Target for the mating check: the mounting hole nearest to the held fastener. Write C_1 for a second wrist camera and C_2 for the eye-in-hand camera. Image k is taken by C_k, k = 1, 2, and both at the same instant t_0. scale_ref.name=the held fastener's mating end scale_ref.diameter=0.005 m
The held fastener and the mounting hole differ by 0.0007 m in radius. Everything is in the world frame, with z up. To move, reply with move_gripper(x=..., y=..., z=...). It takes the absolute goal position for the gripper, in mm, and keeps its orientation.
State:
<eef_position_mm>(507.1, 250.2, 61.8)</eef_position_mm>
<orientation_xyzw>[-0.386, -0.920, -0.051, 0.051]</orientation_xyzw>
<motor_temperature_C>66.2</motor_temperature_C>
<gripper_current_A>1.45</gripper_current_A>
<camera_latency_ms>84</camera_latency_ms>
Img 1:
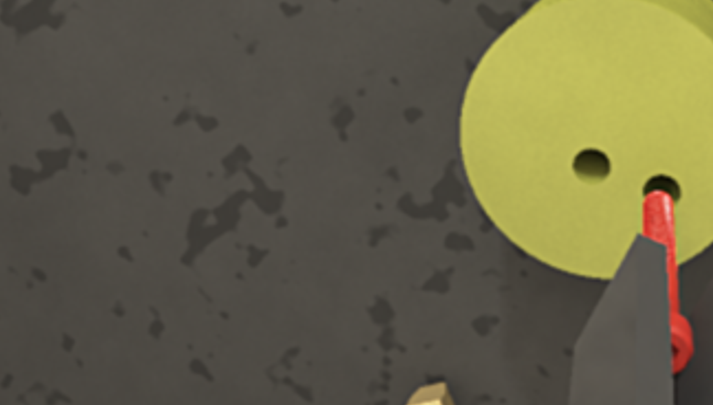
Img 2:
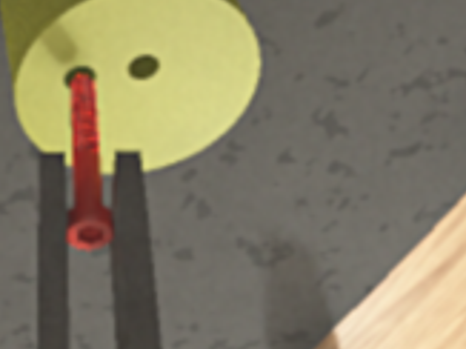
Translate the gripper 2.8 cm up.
move_gripper(x=507.1, y=250.2, z=89.8)
